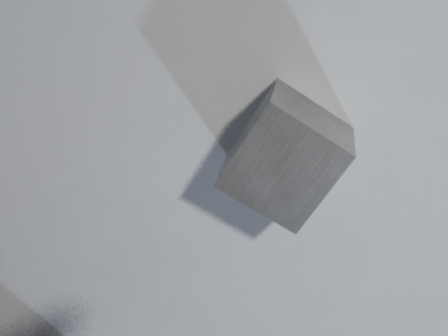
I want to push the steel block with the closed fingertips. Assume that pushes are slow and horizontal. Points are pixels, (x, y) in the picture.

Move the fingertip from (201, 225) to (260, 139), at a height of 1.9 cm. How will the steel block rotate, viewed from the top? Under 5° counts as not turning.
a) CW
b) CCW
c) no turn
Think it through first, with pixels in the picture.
In the picture, it goes mostly up.
The center of mass is at (286, 155).
The push's line passes left of the center of mass.
Pushing up, left of the center of mass, turns it clockwise.
Answer: a
